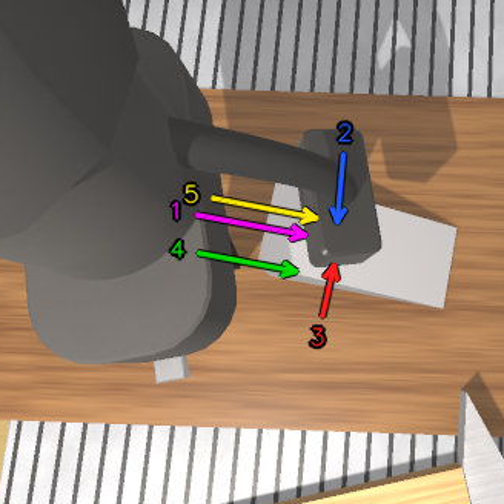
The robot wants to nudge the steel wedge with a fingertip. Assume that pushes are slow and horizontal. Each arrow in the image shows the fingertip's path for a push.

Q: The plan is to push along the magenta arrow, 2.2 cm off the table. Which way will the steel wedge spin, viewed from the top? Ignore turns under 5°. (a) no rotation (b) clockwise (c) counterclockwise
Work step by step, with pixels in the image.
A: The push goes from [197, 215] to [304, 235].
In the image, it goes mostly right.
The center of mass is at [338, 243].
The push's line passes through the center of mass.
Pushing right, through the center of mass, slides it with almost no turn.
Answer: a
